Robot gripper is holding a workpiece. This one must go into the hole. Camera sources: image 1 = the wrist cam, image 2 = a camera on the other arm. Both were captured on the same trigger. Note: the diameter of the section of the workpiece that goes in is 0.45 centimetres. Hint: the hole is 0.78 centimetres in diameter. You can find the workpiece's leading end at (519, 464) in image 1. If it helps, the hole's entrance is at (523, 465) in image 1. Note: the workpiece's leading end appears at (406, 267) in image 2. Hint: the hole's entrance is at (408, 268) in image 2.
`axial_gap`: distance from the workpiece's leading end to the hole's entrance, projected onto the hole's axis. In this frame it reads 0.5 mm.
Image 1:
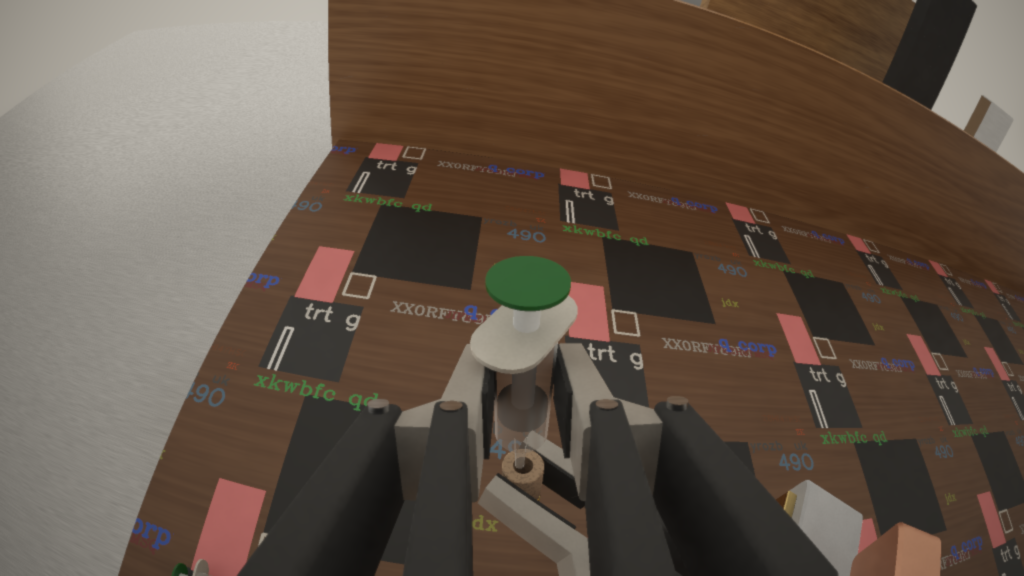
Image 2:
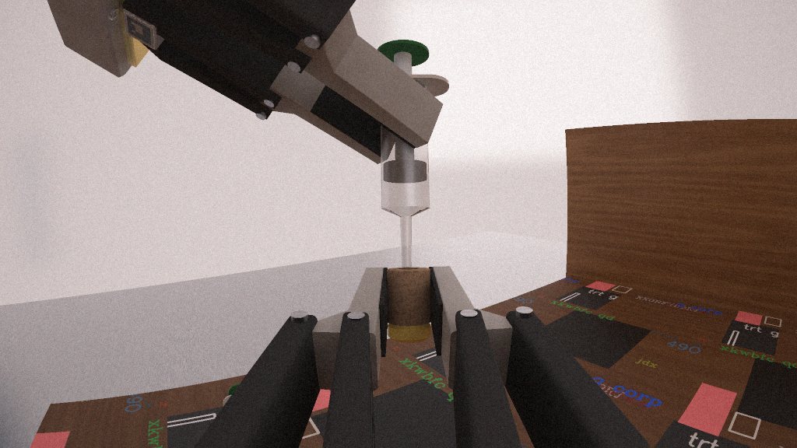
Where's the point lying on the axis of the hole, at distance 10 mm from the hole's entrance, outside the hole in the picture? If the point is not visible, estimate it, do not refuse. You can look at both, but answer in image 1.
(523, 451)
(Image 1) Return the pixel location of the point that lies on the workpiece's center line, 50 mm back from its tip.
(523, 377)
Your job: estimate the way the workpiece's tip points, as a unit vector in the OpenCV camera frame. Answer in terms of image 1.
[-0.02, 0.80, 0.60]
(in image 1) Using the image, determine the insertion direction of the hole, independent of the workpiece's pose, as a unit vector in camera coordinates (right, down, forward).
[-0.02, 0.80, 0.60]
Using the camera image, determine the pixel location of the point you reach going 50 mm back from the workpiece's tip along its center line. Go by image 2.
(404, 136)
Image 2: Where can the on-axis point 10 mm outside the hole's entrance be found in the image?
(408, 241)
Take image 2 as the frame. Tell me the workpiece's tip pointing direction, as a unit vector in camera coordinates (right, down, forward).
[0.01, 1.00, -0.05]
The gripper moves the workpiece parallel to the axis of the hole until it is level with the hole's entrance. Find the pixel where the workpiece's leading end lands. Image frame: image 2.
(406, 268)
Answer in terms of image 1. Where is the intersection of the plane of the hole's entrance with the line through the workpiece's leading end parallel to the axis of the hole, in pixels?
(519, 465)
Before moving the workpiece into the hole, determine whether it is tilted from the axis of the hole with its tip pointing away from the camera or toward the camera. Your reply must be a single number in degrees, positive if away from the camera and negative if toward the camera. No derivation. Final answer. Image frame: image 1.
0
